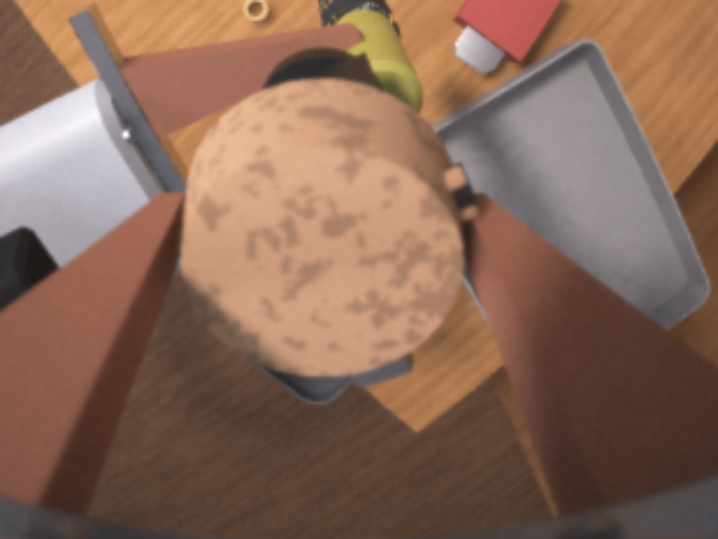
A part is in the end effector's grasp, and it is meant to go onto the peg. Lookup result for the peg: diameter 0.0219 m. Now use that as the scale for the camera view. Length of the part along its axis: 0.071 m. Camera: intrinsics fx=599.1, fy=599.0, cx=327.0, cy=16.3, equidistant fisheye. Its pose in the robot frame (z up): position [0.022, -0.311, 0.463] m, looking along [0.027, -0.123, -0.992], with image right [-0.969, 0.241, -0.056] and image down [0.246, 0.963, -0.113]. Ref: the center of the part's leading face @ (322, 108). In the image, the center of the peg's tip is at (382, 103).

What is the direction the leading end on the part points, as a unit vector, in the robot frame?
[-0.01, -0.29, -0.96]

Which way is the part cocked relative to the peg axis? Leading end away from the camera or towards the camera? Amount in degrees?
Away, 8 degrees

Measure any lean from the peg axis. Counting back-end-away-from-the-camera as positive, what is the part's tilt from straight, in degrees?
-8 degrees

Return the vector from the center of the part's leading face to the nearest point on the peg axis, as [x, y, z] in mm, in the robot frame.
[-14.5, 3.4, -1.6]

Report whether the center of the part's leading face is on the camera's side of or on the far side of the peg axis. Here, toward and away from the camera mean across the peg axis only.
Camera's side

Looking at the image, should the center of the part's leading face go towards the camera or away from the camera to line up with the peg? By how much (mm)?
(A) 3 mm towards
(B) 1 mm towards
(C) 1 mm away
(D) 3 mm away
D

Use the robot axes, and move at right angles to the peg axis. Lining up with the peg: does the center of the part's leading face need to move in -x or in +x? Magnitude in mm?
-x, 15 mm

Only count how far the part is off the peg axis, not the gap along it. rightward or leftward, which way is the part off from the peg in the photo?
leftward

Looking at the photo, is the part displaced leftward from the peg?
Yes
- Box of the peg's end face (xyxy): [346, 70, 417, 134]
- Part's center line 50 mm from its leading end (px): (322, 204)
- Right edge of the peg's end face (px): (417, 96)
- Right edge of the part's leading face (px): (384, 96)
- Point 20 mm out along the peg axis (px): (394, 142)
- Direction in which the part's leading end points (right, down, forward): [-0.01, -0.17, 0.99]
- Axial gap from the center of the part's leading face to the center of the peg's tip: 2 mm
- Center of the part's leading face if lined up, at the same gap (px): (383, 107)
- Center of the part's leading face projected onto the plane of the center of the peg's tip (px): (322, 104)
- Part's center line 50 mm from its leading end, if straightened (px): (334, 236)
